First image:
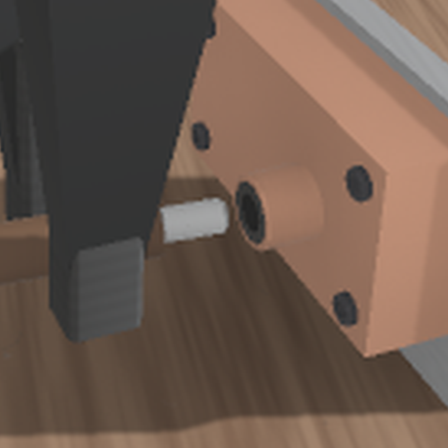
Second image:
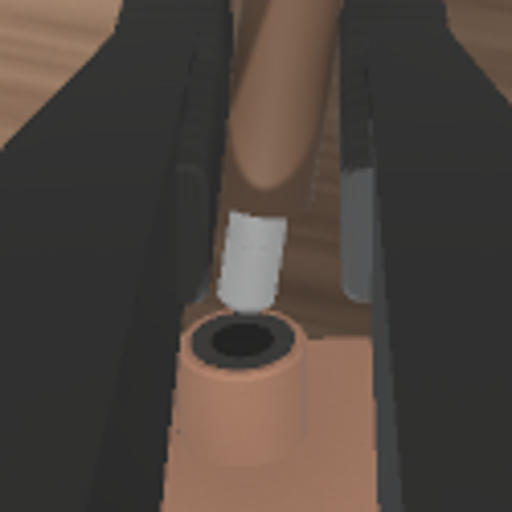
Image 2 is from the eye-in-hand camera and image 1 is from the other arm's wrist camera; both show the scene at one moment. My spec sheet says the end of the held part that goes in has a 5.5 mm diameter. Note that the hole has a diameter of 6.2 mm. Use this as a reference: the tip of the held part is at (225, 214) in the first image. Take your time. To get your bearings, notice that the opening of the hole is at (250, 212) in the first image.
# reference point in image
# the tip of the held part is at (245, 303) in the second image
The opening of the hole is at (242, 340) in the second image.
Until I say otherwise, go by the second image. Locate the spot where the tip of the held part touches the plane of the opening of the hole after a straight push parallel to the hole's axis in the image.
(245, 343)
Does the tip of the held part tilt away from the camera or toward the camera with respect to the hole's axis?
toward
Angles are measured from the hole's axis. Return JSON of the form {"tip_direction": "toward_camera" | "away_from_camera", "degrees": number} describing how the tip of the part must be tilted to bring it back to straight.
{"tip_direction": "away_from_camera", "degrees": 3.0}
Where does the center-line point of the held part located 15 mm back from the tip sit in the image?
(268, 156)
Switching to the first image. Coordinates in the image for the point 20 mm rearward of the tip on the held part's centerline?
(101, 236)
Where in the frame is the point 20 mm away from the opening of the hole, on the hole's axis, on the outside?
(133, 240)
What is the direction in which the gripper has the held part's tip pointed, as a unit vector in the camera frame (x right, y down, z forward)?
[0.98, -0.15, 0.13]
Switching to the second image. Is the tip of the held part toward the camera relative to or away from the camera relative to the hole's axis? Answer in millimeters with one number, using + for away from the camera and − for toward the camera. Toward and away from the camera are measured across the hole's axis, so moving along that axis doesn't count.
-0.6
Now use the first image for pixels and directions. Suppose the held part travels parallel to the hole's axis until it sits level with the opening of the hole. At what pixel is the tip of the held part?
(249, 208)
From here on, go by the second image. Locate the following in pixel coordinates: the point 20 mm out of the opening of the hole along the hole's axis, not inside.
(240, 149)
